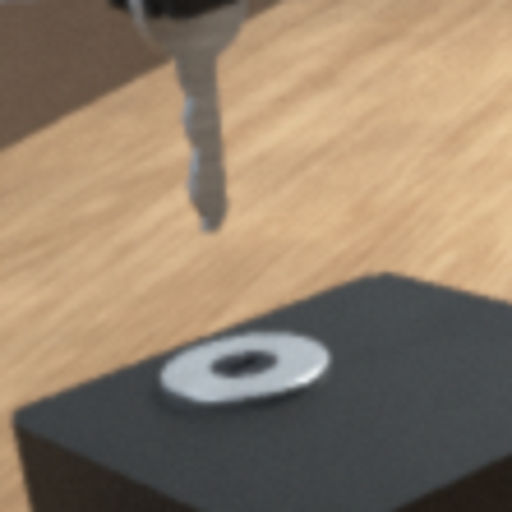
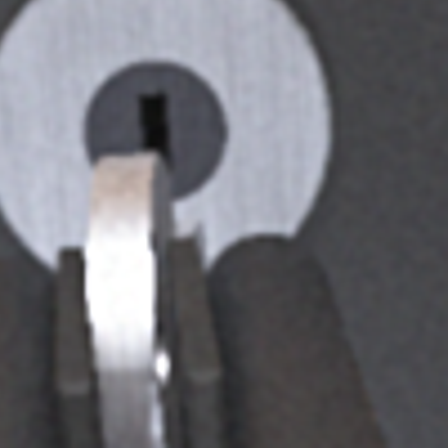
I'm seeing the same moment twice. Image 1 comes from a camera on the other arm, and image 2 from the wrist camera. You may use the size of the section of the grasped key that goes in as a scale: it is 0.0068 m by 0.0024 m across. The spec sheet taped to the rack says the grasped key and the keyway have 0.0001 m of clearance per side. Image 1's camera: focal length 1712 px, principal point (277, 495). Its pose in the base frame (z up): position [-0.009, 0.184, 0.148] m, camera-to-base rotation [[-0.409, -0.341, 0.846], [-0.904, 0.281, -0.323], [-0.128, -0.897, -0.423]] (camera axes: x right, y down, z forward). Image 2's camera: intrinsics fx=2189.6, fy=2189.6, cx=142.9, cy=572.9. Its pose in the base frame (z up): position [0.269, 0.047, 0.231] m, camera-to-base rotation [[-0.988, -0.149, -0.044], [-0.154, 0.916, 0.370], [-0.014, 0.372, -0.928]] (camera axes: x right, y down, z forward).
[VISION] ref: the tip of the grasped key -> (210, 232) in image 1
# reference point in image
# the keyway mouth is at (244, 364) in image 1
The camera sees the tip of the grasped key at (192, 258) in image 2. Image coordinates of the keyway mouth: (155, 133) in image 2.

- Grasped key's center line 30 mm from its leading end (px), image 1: (194, 53)
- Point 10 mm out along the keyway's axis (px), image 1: (236, 312)
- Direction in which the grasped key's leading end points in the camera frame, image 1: [0.07, 0.95, 0.30]
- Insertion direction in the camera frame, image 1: [0.13, 0.90, 0.42]
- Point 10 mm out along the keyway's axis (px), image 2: (154, 155)
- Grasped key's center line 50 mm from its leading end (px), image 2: (124, 369)
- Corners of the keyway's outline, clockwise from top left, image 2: (137, 94), (166, 92), (173, 171), (144, 174)
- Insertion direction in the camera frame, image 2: [0.01, -0.37, 0.93]
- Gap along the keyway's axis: 26.7 mm
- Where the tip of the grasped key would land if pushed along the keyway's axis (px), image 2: (190, 186)
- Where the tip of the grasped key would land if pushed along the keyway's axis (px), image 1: (231, 375)

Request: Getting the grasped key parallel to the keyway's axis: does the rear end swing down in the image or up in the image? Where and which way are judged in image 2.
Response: Down

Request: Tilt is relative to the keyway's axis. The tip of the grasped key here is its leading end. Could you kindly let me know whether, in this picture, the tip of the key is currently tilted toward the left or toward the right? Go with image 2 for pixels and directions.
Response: The tip is tilted toward the right.

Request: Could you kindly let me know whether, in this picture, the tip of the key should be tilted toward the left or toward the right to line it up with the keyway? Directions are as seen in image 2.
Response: The tip should be tilted toward the left.

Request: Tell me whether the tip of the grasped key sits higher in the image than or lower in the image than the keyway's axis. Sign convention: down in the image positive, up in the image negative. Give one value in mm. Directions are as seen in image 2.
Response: 4.6

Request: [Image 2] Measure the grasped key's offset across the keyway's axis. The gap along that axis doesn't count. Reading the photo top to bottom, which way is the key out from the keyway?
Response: Toward the bottom

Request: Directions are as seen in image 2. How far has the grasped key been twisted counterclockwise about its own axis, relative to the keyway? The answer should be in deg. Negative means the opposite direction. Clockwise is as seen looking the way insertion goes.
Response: 0

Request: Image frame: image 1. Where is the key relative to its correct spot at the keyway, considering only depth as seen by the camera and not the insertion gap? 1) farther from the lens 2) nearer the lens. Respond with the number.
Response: 2
